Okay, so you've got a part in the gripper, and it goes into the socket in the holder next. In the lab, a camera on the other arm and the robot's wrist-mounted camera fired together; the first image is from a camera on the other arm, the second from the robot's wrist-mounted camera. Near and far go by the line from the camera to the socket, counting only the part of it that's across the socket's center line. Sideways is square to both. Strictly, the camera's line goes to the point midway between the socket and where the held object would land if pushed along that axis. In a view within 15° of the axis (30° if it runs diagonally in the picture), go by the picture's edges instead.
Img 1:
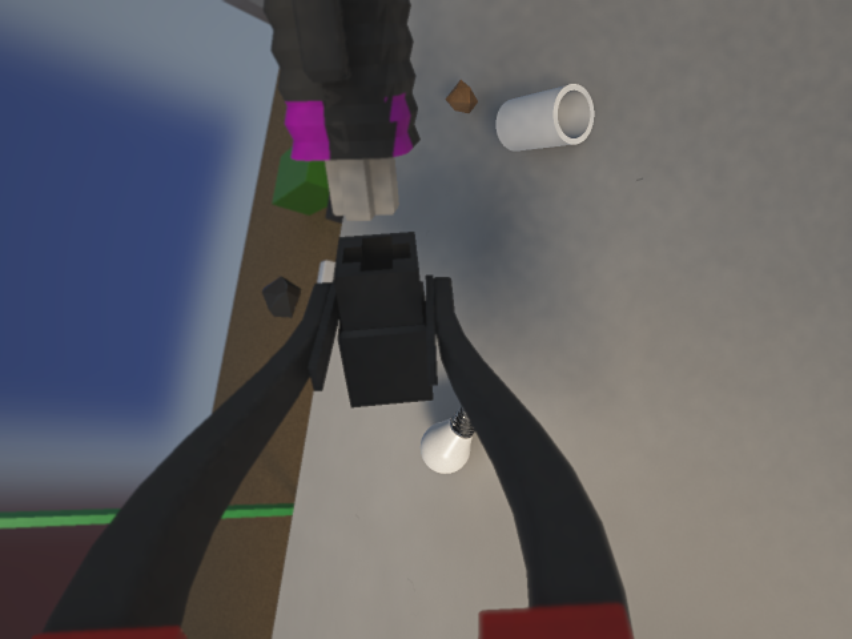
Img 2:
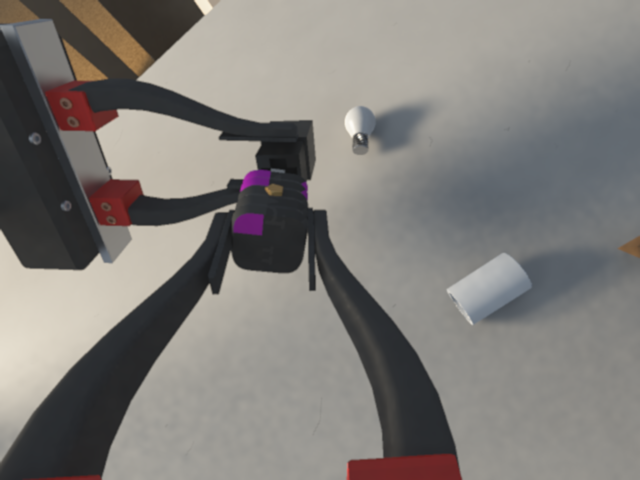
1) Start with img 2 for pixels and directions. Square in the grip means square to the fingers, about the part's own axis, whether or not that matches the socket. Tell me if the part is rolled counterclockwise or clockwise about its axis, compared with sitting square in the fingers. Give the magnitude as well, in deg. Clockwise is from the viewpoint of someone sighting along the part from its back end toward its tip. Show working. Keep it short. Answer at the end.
Across its tip, its midline runs from (260, 182) to (292, 186)
Square in the fingers, that would run from (260, 184) to (292, 183)
So it's rolled about 9° clockwise
Answer: 9° clockwise
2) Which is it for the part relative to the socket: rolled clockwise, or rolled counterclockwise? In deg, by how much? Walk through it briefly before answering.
Across its tip, its midline runs from (260, 182) to (292, 186)
Matched to the socket, that would run from (260, 185) to (292, 182)
So it's rolled about 13° clockwise
Answer: 13° clockwise
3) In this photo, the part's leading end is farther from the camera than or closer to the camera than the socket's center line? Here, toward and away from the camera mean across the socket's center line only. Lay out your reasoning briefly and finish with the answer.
Img 2: tip at (276, 184), socket at (279, 175)
Img 1: tip at (366, 211), socket at (376, 252)
Let g be the gap along the axis, d the offset away from img 2's camera, and s the offset to the right in img 2
s ≈ 0.1 mm
In img 2 it looks 4.1 mm out along the axis: 0.48 g + 0.88 d = 4.1
In img 1 it looks 10.0 mm out along the axis: 0.87 g - 0.25 d + 0.42 s = 10.0
Solving: g = 11.1 mm, d = -1.4 mm
Answer: Closer
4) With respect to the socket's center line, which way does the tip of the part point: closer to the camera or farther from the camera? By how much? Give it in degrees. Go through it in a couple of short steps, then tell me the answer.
If it were straight, the part would be seen about 30° from end-on
It's seen about 27° from end-on
Its back end leans 30 - 27 = 3° closer to the camera, so its tip points farther from the camera
Answer: 3° farther
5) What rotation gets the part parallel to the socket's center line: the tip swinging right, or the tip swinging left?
Right
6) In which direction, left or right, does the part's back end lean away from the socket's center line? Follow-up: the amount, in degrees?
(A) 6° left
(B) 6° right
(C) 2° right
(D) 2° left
B
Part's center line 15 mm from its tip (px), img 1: (358, 146)
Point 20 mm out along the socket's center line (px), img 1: (367, 175)
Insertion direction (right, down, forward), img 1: [0.03, 0.81, 0.58]
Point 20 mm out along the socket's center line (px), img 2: (271, 196)
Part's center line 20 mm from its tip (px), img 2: (273, 207)
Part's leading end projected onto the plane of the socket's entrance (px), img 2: (281, 172)
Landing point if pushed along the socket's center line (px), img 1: (372, 251)
